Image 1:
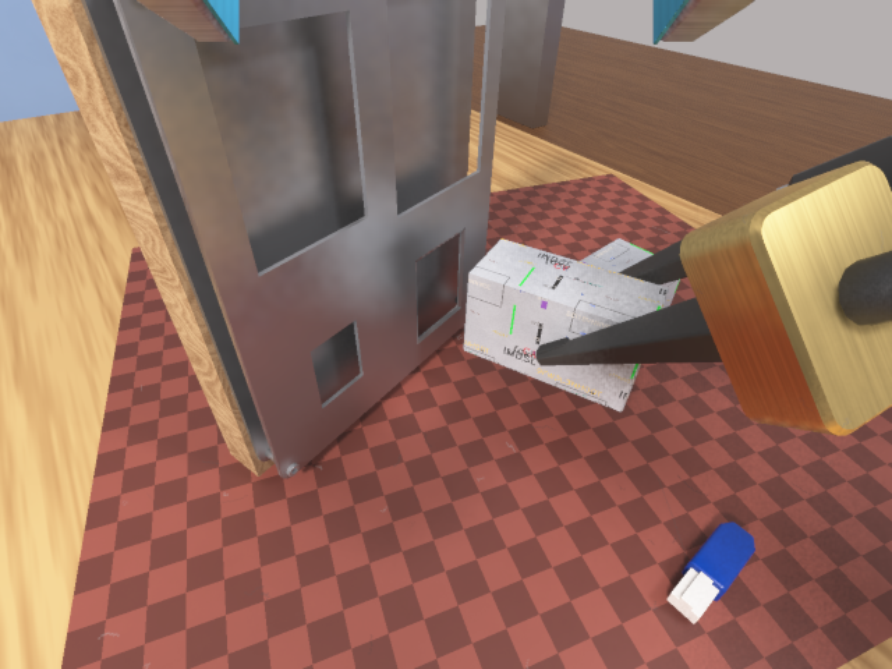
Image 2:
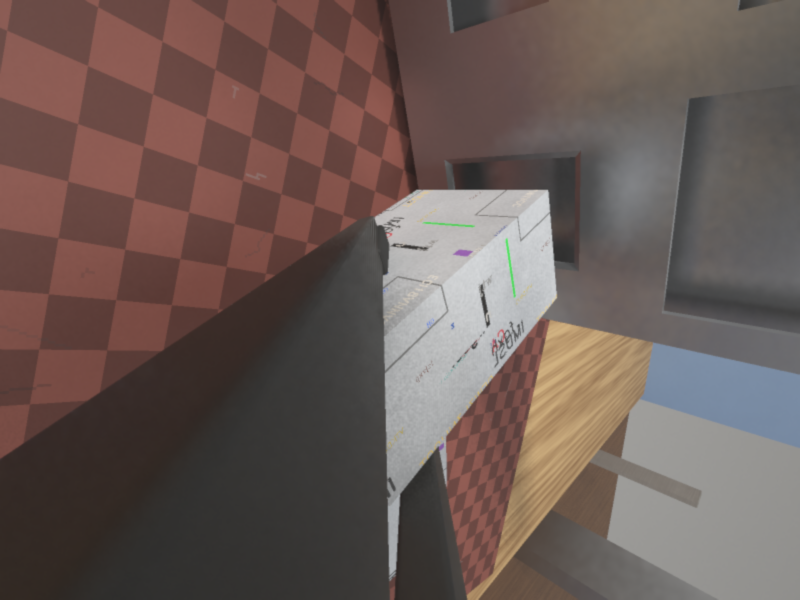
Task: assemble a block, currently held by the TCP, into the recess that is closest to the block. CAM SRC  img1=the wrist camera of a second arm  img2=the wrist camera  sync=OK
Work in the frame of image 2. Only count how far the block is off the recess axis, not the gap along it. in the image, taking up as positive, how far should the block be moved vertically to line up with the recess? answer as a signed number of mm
+4.0 mm

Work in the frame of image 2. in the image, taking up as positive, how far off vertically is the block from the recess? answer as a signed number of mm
-4.0 mm

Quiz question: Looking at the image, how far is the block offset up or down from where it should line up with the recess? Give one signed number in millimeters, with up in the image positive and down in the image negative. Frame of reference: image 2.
-4.0 mm

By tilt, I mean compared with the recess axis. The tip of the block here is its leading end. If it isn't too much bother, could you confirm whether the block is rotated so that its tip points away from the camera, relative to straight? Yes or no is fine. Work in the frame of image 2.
No

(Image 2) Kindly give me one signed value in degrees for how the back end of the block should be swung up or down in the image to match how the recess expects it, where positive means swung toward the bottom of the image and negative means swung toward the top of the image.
-6.1°

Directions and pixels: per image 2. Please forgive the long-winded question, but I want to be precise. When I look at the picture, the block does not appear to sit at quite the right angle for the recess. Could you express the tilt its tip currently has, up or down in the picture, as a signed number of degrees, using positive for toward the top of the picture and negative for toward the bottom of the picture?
+6.1°

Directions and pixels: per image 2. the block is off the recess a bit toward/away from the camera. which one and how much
toward, 3.1 mm
